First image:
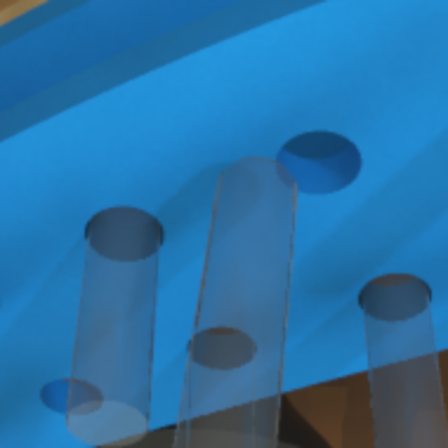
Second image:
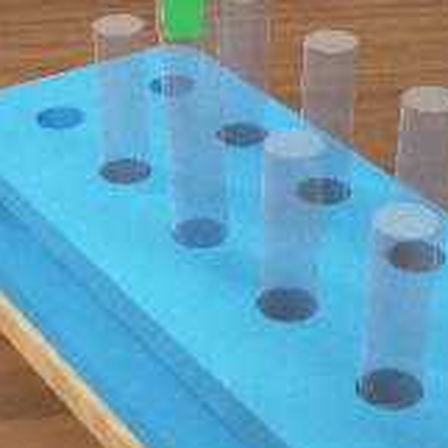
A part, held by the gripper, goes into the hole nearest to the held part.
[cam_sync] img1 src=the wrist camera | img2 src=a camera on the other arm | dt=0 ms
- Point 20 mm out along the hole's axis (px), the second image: (199, 126)
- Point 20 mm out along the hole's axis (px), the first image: (329, 293)
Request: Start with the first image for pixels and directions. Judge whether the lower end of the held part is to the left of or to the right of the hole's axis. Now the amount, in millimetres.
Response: Left, 7 mm
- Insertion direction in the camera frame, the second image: [0.03, 0.79, 0.61]
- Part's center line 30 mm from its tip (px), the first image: (231, 393)
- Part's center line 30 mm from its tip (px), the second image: (190, 72)
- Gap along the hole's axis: 4 mm
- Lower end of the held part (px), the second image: (201, 232)
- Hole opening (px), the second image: (200, 232)
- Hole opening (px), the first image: (318, 163)
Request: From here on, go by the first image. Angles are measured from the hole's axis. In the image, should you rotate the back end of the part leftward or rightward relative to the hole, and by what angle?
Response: Rightward, 5.1°
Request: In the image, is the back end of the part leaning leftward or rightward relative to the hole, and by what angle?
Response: Leftward, 5.1°
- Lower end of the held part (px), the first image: (257, 184)
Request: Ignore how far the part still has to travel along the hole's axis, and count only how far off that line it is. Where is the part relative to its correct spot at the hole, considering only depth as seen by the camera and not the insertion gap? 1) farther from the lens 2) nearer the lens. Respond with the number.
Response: 2
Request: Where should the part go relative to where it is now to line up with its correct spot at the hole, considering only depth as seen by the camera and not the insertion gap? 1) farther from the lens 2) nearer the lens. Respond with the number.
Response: 1
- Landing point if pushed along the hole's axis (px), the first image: (257, 159)
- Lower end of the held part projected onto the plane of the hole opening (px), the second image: (201, 254)
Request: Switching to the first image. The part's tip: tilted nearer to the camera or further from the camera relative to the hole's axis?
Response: Further
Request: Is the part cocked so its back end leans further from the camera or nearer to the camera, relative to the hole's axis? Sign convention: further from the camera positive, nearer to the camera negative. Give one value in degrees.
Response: -3.6
